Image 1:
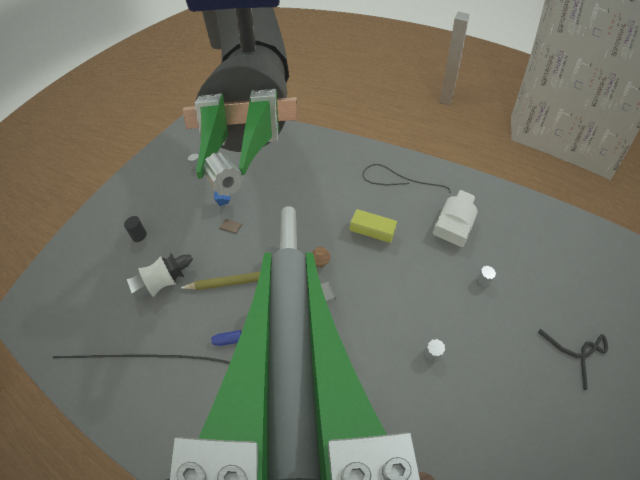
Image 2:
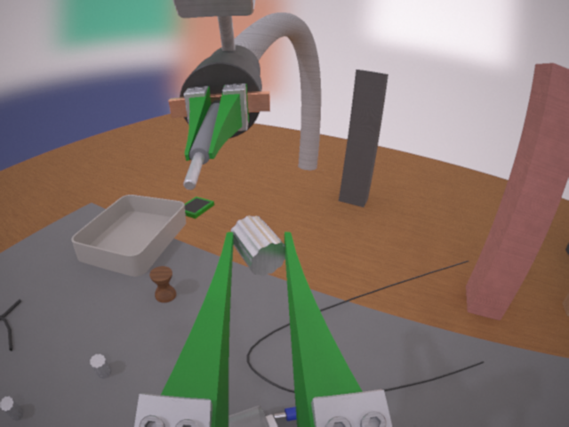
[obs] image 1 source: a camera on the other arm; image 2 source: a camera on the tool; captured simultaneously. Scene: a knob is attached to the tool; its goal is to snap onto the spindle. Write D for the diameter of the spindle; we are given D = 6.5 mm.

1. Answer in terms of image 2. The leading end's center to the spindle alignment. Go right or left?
left

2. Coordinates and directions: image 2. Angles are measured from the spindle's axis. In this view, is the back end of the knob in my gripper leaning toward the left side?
No

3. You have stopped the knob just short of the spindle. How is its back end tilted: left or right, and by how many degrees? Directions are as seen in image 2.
Right, 26°

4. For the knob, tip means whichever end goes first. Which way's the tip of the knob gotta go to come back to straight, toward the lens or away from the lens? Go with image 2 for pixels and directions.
Toward
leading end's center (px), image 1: (228, 182)
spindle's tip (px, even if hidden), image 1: (288, 211)
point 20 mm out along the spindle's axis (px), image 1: (288, 188)
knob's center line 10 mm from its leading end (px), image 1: (222, 173)
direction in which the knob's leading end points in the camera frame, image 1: [0.53, 0.59, -0.61]
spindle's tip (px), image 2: (189, 185)
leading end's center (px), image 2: (247, 231)
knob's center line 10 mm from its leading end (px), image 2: (257, 245)
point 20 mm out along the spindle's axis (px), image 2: (181, 209)
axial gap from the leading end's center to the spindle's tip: 32.7 mm
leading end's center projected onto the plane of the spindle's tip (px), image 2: (250, 188)
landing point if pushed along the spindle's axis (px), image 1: (218, 219)

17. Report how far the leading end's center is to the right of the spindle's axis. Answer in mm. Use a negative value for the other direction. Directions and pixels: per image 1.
-30.6

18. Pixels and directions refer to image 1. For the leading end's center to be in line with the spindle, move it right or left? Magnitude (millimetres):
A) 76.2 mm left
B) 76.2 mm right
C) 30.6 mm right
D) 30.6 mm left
C
